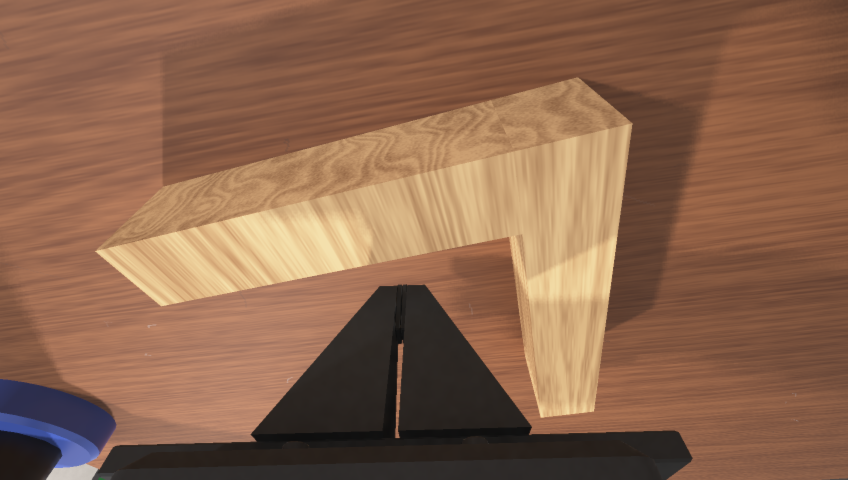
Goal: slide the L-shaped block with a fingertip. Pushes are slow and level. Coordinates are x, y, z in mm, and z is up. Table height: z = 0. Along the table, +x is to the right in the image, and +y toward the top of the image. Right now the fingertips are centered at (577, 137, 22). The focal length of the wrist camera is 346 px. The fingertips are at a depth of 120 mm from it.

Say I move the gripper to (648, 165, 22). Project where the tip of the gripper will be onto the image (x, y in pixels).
(639, 227)

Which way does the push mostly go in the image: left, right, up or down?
right

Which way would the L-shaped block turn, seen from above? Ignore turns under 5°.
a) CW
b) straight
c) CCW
b

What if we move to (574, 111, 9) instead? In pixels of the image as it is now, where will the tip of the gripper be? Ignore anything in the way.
(398, 307)

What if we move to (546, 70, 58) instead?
(328, 472)

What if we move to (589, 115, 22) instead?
(435, 328)
